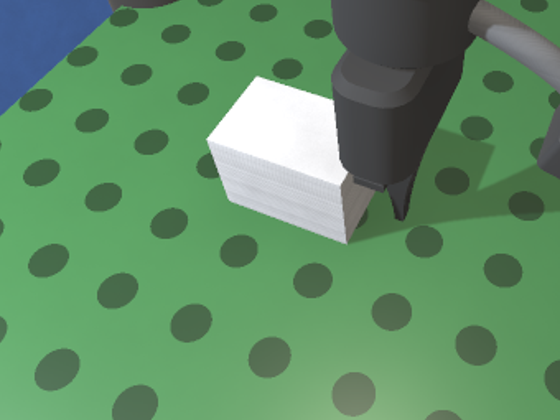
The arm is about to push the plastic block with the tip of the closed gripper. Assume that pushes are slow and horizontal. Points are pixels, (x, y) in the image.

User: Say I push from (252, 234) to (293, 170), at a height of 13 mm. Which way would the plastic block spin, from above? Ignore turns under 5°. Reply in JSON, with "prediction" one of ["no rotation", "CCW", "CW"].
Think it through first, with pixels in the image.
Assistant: In the image, it goes mostly up.
The center of mass is at (301, 160). Projected to the push's height, it's at (304, 177).
The push's line passes left of the center of mass.
Pushing up, left of the center of mass, turns it clockwise.
Answer: {"prediction": "CW"}
